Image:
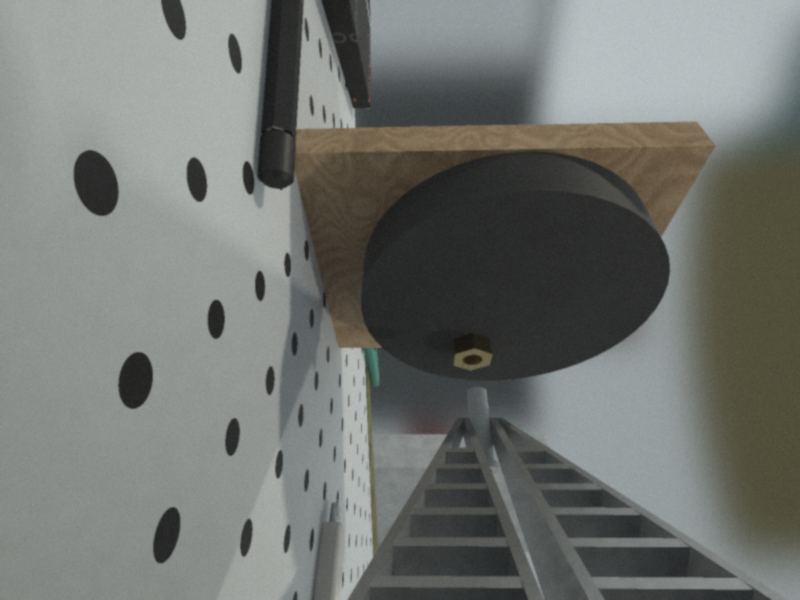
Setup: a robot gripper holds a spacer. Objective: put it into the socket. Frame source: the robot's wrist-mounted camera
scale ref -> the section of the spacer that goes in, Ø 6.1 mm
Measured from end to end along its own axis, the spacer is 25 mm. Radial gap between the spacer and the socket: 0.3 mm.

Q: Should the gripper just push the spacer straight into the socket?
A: Yes. It's lined up and straight, so push it straight in.
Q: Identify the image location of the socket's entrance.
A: (472, 359)
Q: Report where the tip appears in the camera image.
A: (476, 391)
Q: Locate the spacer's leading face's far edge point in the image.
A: (477, 395)
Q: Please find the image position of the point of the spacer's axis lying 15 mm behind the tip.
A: (481, 437)
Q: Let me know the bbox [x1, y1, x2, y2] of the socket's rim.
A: [462, 354, 482, 364]
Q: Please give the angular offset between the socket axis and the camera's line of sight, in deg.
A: 60°
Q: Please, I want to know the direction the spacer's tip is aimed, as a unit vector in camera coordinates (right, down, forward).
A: [0.01, -0.78, 0.63]
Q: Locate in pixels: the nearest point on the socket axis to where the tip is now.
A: (475, 391)
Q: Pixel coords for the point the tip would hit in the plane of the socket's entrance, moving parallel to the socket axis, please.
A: (473, 359)
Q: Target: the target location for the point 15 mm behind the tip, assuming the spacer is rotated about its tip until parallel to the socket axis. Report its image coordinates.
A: (481, 437)
